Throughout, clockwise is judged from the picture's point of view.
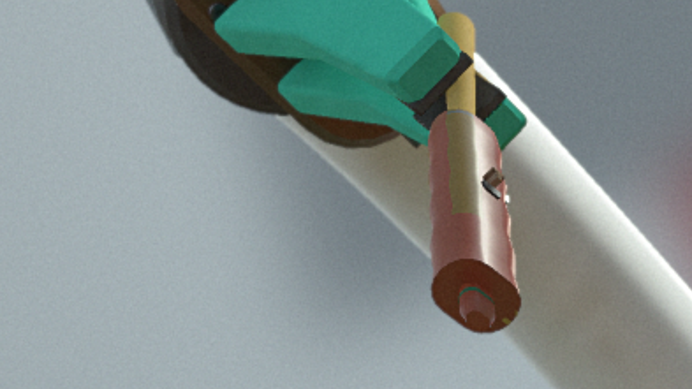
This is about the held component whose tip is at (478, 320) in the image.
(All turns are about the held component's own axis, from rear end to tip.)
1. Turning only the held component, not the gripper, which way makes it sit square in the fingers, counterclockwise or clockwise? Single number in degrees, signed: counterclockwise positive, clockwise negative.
-6
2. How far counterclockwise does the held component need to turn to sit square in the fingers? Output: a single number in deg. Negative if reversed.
-6
